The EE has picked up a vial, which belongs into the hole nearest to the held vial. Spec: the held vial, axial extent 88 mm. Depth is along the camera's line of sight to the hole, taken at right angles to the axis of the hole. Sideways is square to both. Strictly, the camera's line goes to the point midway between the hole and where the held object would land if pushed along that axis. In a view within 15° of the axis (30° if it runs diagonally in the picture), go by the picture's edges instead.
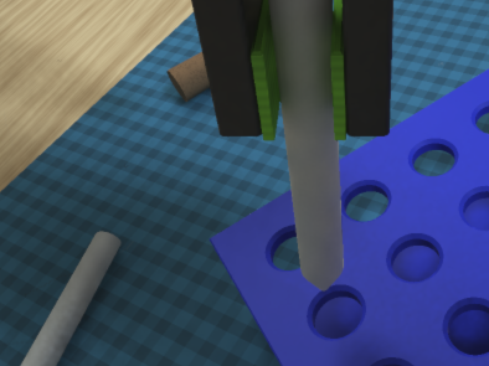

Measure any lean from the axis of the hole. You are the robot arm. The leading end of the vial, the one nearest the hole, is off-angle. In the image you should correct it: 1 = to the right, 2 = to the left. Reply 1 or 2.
1
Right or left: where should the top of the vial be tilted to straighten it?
left
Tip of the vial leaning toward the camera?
No
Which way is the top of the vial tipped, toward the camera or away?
toward
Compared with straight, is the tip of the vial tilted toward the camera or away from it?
The tip is tilted 4.2° away from the camera.
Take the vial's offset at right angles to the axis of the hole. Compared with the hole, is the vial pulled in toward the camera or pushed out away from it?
Pulled in
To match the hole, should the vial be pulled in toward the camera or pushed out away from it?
Pushed out
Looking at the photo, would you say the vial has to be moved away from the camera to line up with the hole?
Yes
